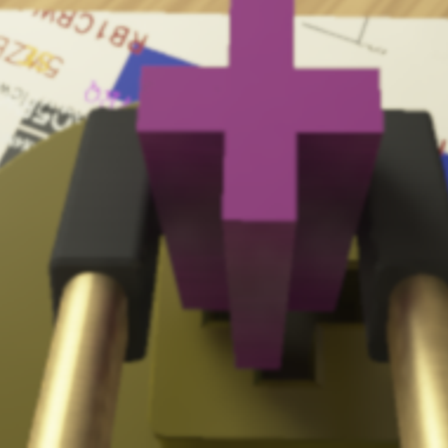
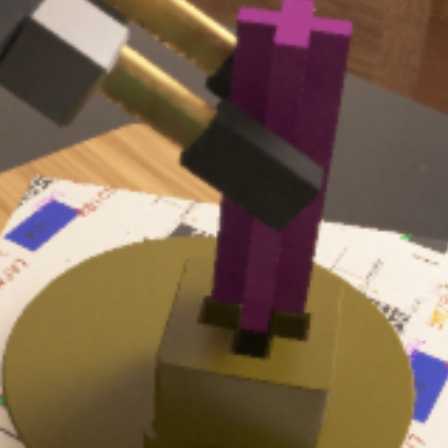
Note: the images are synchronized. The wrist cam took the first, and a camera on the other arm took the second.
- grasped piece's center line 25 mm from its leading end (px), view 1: x=259, y=240
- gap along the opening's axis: 2.2 mm
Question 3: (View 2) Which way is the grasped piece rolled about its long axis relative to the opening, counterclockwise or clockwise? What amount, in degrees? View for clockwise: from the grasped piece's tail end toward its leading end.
0.7° counterclockwise
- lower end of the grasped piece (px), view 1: x=258, y=288
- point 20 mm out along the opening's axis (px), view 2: x=264, y=251
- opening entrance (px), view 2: x=254, y=318
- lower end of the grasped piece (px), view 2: x=259, y=298
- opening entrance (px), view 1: x=289, y=293
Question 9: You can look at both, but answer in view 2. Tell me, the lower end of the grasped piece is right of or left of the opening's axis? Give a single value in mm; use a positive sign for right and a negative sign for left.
+0.3
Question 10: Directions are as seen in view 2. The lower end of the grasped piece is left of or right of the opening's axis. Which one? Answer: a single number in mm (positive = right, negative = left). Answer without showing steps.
+0.3
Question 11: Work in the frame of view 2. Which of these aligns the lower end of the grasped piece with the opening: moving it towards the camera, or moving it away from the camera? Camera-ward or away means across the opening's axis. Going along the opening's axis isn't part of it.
towards
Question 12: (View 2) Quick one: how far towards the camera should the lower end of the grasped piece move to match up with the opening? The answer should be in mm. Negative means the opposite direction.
+4.6
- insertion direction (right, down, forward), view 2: [-0.04, 0.83, 0.55]
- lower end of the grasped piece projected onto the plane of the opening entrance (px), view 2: x=258, y=305
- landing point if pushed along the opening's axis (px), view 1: x=258, y=291
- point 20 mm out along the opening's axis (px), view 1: x=293, y=257
